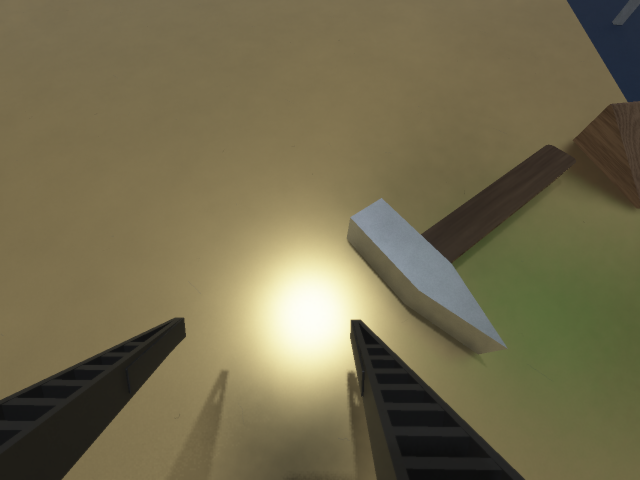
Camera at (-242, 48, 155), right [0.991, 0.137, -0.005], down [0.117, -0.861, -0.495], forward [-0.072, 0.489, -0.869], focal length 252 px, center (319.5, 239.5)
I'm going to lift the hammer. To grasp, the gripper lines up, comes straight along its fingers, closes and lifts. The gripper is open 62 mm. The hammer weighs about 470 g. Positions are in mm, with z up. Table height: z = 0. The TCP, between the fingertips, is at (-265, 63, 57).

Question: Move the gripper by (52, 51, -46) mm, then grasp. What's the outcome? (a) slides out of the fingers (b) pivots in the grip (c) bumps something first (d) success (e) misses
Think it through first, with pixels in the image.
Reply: Open fingertips: (333, 268) and (433, 269)
Their height above the table: 11 mm
Way in: a finger hits the hammer at (452, 288).
Answer: c

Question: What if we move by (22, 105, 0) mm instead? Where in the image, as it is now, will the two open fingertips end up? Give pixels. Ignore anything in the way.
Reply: (294, 144) and (403, 144)

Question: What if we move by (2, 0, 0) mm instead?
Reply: (191, 327) and (356, 329)

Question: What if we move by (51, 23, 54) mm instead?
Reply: (331, 203) and (617, 204)
